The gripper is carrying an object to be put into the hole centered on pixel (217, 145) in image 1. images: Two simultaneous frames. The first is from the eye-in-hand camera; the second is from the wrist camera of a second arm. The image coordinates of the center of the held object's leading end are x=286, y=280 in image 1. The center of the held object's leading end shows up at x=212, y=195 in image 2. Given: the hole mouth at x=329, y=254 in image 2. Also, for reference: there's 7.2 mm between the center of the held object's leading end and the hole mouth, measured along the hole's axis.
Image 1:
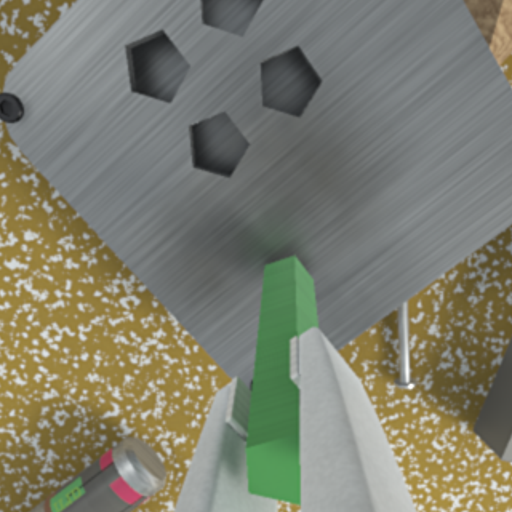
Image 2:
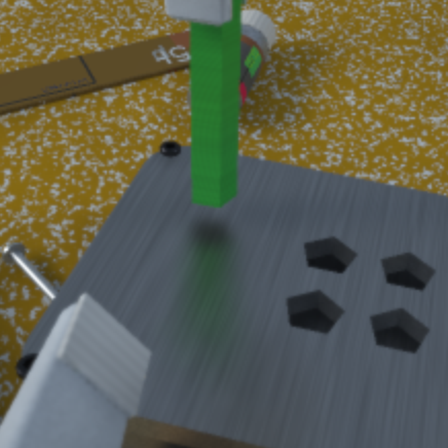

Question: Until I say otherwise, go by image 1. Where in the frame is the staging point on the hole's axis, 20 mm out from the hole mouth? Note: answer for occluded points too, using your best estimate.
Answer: x=211, y=151
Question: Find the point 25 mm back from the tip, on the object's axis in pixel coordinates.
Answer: x=286, y=317
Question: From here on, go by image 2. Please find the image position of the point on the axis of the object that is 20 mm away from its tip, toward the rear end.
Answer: x=212, y=133
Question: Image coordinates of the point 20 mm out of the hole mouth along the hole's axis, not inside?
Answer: x=337, y=198
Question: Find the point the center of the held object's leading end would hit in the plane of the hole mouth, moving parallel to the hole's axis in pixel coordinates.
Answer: x=211, y=214
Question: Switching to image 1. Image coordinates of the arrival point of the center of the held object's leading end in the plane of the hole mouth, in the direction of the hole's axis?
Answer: x=285, y=273
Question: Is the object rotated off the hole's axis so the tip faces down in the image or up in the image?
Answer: Up
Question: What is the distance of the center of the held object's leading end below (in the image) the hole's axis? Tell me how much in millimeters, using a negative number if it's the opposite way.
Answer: 33.0
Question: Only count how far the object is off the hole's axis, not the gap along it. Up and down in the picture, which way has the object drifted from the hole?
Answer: Down
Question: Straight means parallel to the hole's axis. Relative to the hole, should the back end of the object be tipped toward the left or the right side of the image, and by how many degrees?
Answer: Toward the right side, 2 degrees
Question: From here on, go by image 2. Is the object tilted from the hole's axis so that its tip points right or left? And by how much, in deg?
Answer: 2° right
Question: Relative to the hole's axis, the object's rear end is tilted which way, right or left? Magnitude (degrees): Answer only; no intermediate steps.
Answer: 2° left
